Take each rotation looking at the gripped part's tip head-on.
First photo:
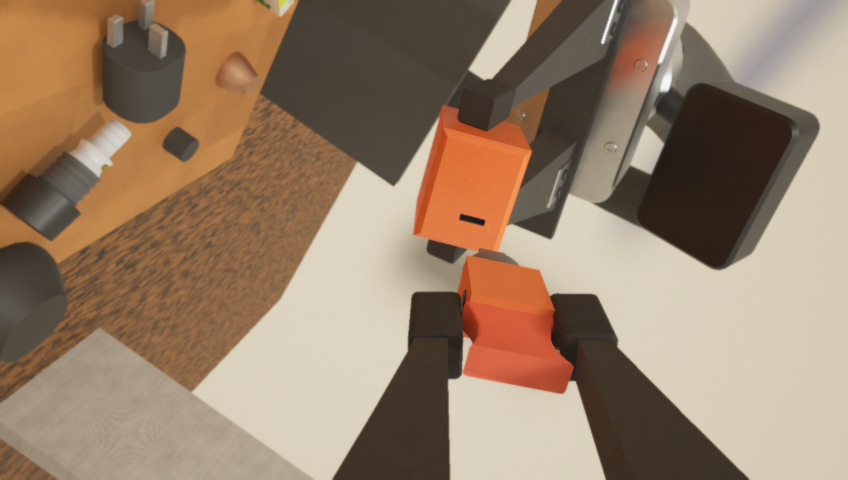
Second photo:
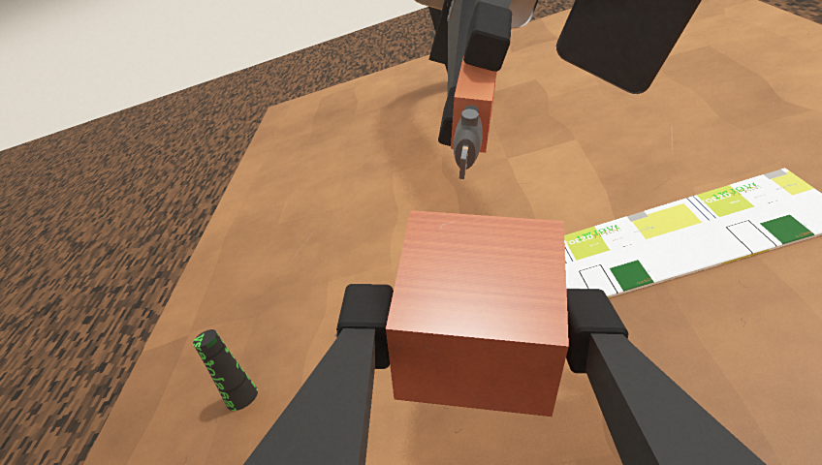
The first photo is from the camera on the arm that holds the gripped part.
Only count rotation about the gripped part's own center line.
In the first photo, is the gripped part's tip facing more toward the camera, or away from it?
Away
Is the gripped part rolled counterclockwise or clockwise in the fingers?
Counterclockwise
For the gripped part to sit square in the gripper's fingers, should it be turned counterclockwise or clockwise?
Clockwise
